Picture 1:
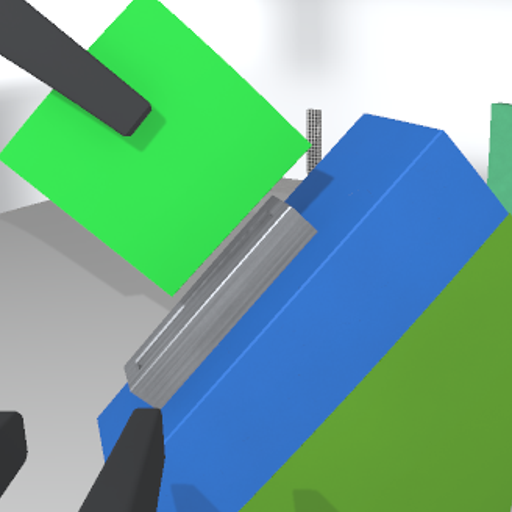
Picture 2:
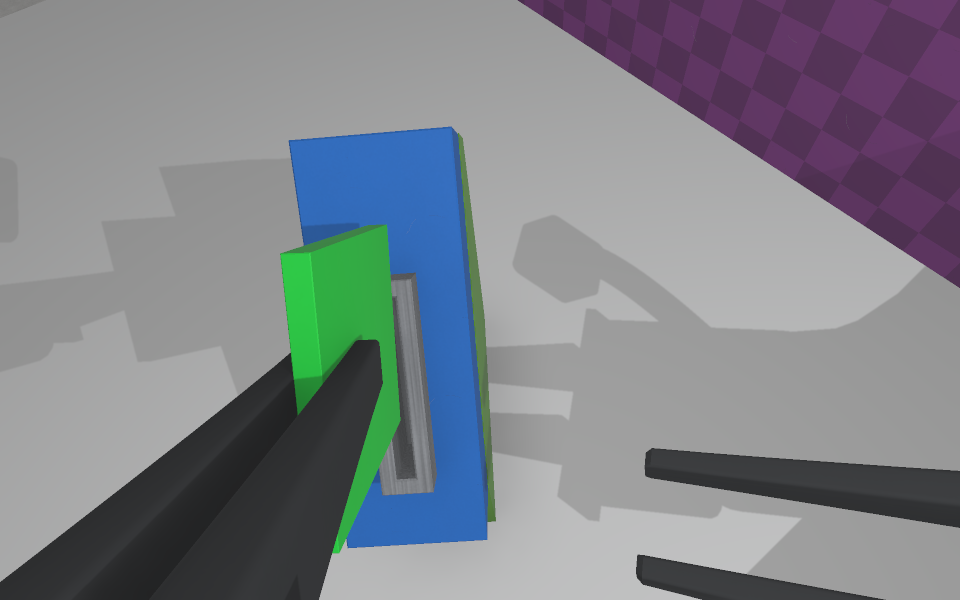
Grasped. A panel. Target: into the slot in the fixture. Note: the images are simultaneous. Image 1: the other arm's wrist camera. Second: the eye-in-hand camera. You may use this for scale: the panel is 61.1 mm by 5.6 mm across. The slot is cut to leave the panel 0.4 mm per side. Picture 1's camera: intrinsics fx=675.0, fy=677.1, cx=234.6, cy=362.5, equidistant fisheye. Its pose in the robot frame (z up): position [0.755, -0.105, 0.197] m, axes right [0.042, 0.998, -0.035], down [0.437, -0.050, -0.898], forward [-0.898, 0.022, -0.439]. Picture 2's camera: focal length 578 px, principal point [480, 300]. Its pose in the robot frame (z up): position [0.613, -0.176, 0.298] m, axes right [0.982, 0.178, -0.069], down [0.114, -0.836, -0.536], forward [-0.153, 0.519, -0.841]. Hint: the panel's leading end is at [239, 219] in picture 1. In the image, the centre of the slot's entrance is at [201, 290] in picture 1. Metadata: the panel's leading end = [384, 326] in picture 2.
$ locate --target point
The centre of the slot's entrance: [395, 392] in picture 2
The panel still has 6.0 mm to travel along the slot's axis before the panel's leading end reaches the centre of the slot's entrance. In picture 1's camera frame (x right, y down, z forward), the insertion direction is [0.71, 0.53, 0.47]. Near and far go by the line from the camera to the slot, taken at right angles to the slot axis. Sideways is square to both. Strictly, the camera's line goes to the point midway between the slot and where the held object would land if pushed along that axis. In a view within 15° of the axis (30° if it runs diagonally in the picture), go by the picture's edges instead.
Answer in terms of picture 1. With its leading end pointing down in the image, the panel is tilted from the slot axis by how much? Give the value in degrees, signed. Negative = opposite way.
1
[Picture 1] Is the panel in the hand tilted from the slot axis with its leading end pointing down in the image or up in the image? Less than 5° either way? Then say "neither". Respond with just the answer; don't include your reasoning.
neither
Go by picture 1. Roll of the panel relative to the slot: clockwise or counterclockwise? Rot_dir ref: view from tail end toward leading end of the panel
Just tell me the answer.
clockwise
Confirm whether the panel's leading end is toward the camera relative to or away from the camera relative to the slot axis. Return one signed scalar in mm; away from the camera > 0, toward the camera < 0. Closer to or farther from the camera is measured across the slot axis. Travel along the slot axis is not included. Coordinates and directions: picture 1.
-2
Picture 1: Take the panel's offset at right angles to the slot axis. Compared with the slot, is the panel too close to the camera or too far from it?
Too close
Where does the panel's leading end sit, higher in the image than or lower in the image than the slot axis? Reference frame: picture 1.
higher
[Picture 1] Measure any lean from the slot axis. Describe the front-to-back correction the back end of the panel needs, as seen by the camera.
Leaning toward the camera
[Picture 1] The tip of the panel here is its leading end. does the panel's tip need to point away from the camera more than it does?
yes
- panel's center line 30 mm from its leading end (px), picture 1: [164, 153]
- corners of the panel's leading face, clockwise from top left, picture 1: [306, 143], [312, 145], [172, 297], [170, 291]
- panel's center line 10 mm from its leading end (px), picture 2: [377, 334]
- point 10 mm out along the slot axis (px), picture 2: [390, 404]
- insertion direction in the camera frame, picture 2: [0.02, -0.21, 0.98]
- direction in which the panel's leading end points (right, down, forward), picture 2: [0.05, -0.21, 0.98]
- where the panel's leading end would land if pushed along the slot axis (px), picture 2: [388, 321]
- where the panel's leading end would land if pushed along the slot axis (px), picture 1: [253, 231]
